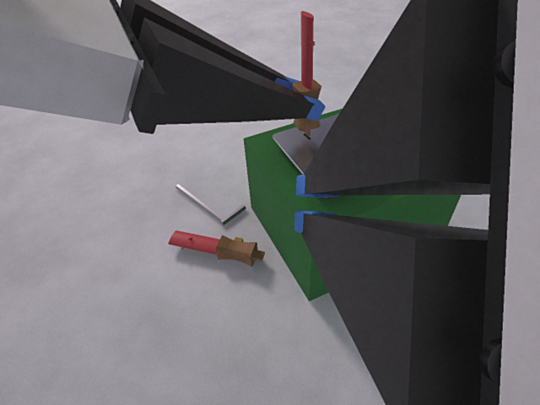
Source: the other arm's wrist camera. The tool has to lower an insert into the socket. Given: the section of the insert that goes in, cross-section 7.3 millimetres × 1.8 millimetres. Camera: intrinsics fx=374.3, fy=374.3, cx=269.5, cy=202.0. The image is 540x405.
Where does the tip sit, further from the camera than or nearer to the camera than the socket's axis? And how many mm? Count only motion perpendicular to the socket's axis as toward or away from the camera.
2 mm nearer

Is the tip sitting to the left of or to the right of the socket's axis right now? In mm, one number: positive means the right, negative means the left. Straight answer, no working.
0

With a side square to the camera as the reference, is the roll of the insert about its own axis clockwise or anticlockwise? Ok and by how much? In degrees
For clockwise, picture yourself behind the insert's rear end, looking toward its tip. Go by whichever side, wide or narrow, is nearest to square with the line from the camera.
Hard to tell from this view: somewhere between 11° anticlockwise and 48° anticlockwise. A closer look or another angle would help.

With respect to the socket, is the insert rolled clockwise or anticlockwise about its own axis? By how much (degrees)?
Hard to tell from this view: somewhere between 31° clockwise and 6° anticlockwise. A closer look or another angle would help.

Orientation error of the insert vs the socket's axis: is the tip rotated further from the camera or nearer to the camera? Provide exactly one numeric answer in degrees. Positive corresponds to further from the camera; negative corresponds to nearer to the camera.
-3

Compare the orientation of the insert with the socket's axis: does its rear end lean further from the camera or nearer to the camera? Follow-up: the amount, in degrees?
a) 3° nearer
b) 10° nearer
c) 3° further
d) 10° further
c

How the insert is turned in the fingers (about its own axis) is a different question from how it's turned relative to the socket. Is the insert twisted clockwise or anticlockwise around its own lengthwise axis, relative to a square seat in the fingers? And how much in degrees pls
Unclear from this view: probably between 34° clockwise and 3° anticlockwise. I'd look again from closer, or from another side.
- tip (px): (306, 133)
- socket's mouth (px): (307, 136)
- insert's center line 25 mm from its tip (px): (306, 98)
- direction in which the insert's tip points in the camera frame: [0.06, 0.75, 0.66]
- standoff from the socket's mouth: 4 mm
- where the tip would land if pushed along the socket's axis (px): (306, 138)
